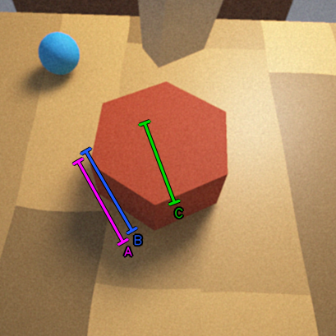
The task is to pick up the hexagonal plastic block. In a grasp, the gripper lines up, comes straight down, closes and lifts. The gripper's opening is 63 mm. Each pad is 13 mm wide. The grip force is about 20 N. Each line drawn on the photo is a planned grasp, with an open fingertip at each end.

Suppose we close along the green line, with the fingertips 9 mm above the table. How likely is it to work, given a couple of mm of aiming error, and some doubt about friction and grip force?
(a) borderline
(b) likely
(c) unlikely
c
